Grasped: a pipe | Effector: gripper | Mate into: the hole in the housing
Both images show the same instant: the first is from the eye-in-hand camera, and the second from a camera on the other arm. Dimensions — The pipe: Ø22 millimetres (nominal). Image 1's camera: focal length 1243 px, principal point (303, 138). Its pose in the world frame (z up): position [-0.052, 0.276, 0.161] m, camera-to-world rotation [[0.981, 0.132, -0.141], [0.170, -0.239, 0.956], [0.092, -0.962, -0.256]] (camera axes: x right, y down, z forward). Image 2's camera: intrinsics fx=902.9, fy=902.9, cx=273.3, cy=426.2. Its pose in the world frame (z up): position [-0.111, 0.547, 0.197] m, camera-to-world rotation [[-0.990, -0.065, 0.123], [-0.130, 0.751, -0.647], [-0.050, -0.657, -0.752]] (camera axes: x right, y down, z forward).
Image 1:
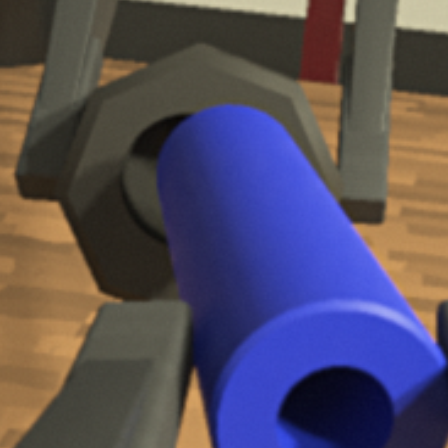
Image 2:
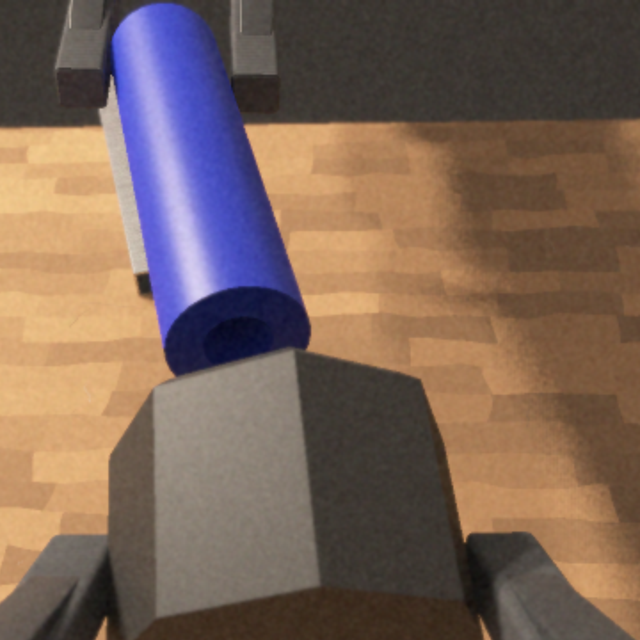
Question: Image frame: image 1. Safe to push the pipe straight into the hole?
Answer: Not yet. Swing the pipe's rear end 7° left and 8° up in the image, pivoting on its tip. Move the pipe 7 mm left and 2 mm down in the image. Then guide it straight in.
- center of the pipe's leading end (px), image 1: (228, 175)
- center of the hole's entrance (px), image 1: (189, 181)
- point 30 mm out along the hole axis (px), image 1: (179, 206)
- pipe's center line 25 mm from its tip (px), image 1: (249, 223)
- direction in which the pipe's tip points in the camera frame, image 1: [-0.17, -0.23, 0.96]
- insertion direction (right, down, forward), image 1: [-0.05, -0.08, 1.00]
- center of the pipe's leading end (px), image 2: (238, 343)
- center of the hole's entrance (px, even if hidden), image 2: (290, 428)
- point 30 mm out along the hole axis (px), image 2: (273, 266)
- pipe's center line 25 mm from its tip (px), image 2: (210, 236)
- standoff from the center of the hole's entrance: 13 mm
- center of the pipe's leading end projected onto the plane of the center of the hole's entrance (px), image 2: (244, 421)
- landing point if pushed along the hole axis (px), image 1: (230, 166)
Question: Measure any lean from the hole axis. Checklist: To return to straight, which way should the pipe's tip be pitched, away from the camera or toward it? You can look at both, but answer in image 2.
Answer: The tip should be pitched 8° away from the camera.
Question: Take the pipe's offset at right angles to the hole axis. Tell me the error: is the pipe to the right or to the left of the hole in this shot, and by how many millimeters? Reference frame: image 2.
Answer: To the left, 6 millimeters
